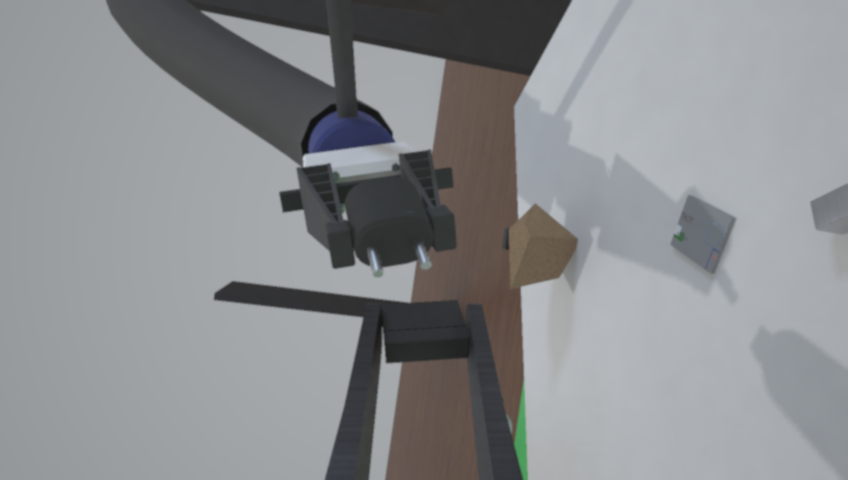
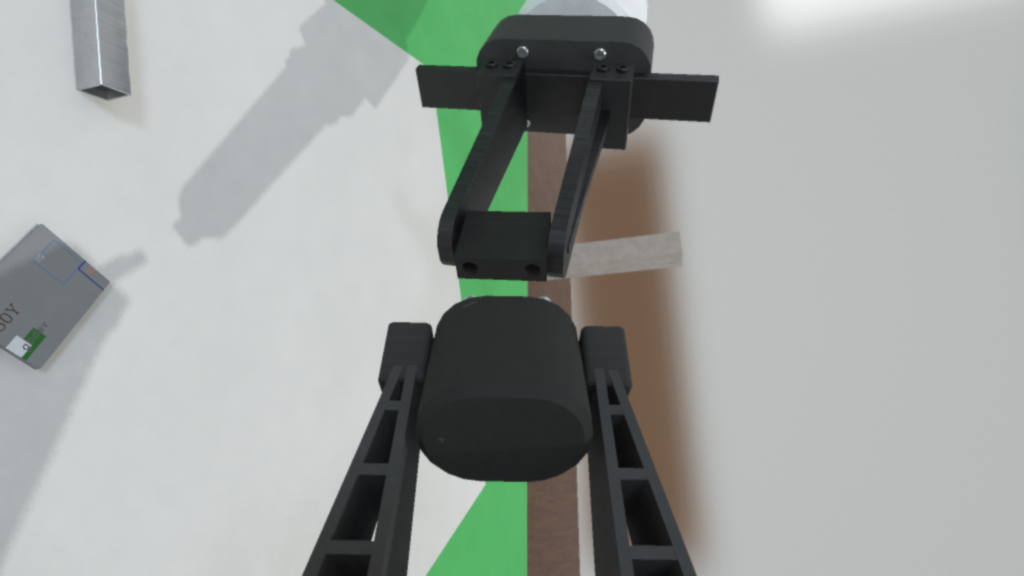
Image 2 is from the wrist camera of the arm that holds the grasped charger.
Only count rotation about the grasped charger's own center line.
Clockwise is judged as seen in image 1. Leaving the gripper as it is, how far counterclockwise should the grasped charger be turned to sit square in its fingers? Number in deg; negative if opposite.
0
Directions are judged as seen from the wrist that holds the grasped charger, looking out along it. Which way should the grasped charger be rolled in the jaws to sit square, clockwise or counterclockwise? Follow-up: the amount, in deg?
0°
